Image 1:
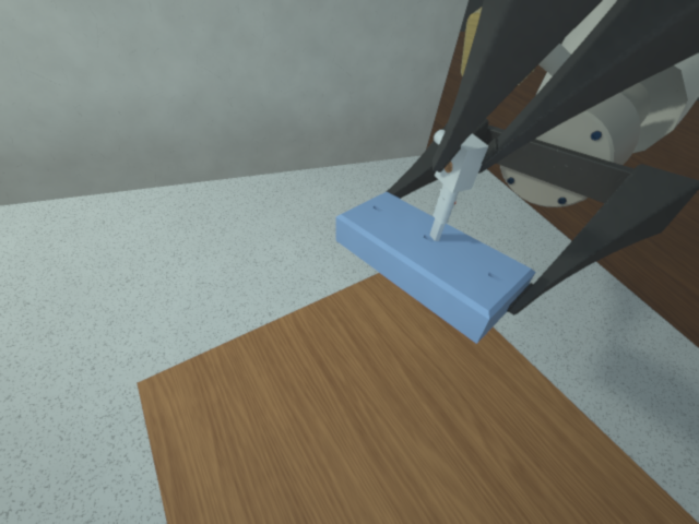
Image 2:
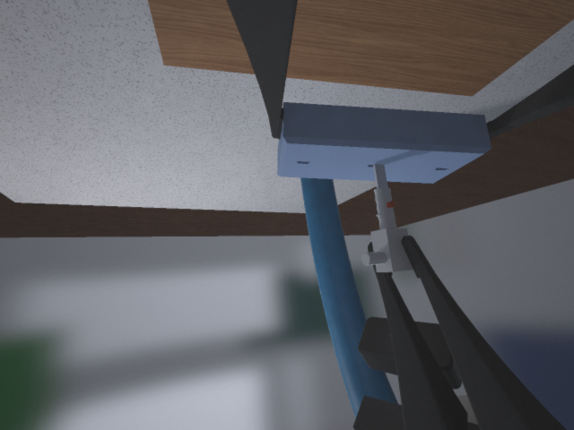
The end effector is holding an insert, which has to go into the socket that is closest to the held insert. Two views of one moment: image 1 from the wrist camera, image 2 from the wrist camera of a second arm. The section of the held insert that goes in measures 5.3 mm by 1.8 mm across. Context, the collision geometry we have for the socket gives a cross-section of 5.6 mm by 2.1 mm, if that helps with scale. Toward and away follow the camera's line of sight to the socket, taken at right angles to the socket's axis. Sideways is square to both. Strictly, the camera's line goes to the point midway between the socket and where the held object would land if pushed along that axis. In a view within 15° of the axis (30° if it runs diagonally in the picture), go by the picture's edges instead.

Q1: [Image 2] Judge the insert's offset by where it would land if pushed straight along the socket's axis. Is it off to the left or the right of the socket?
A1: right
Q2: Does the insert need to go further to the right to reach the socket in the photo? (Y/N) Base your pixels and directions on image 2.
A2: N
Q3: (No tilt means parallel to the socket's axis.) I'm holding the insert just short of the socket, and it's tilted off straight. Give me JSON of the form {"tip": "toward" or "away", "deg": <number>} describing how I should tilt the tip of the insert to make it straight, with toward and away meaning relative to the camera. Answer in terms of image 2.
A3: {"tip": "away", "deg": 5}
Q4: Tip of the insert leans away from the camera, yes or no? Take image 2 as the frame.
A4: No
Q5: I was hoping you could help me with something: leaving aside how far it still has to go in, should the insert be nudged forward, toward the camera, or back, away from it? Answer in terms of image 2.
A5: back
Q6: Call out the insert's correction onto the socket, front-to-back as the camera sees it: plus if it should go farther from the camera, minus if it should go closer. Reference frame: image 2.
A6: +1 mm
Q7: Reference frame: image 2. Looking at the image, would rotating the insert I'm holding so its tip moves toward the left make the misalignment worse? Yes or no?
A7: Yes
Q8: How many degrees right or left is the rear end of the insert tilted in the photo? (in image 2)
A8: 4° right.
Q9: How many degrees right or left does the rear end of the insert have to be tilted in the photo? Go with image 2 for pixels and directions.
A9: 4° left.
